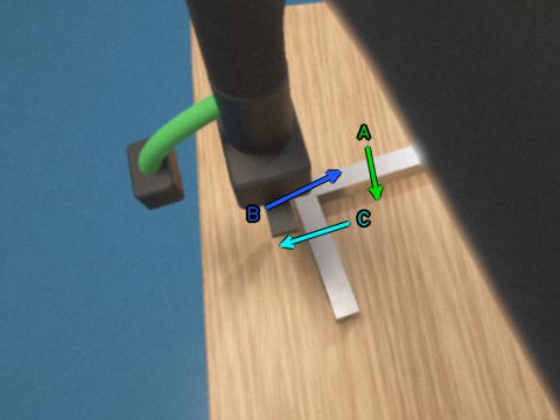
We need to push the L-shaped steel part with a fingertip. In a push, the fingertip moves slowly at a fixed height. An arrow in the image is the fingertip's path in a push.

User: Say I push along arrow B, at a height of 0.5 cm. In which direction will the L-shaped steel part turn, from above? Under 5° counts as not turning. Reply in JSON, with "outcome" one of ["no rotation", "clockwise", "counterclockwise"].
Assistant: {"outcome": "clockwise"}
